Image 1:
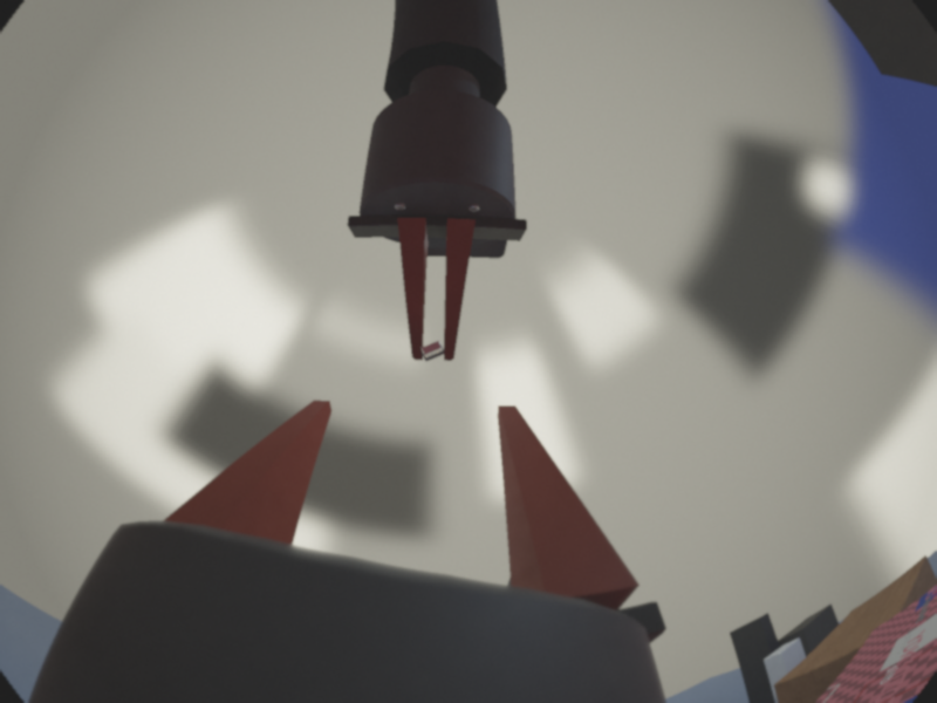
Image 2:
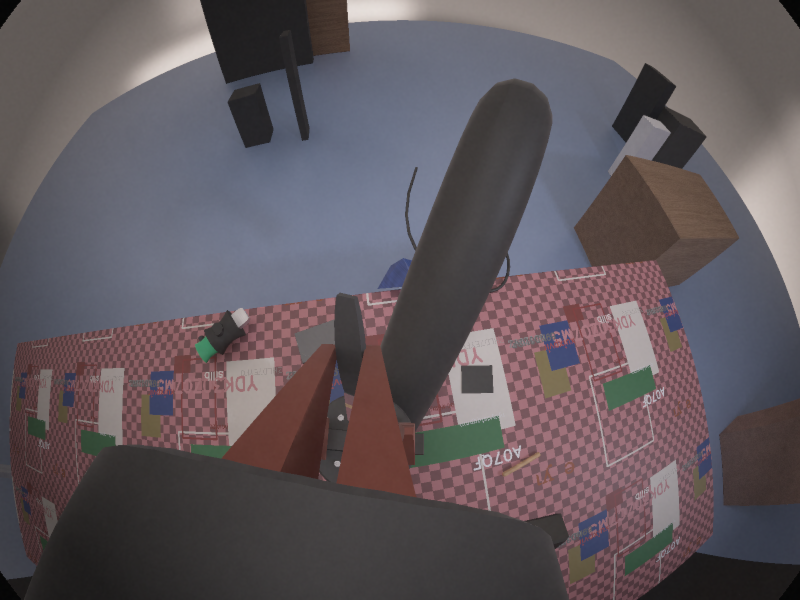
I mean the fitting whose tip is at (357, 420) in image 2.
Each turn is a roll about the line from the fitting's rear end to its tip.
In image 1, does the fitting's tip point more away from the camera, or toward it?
Toward
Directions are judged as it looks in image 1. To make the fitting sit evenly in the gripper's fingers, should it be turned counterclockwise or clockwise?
Clockwise
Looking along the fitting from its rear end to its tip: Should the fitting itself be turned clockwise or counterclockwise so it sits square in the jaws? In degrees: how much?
Counterclockwise, 24°
